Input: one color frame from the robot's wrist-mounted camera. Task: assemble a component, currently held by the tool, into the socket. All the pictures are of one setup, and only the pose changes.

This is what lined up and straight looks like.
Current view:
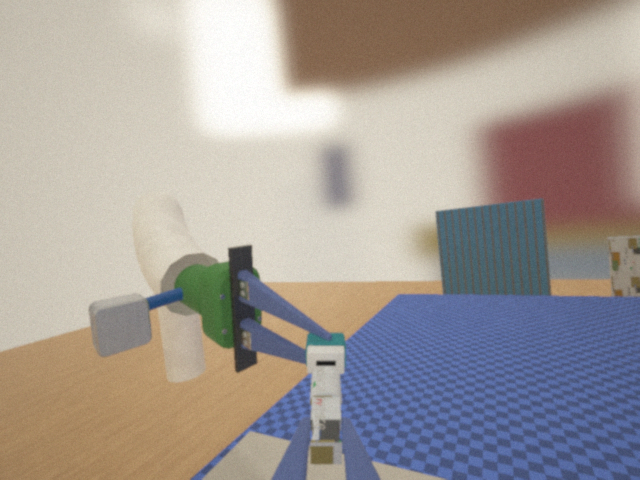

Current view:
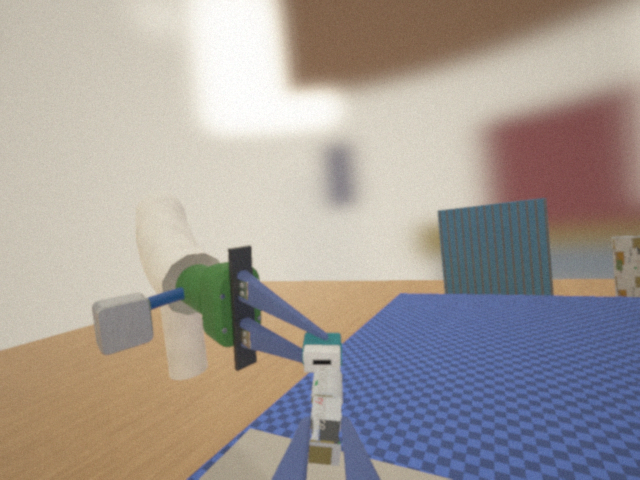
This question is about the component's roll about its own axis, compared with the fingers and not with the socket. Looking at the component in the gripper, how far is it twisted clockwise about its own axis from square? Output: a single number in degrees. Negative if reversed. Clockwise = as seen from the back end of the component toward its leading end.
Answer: 4

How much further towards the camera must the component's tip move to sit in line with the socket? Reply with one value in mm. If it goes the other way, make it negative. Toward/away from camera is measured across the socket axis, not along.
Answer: -3

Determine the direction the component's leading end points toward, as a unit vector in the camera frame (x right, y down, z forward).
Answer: [0.05, -0.18, 0.98]
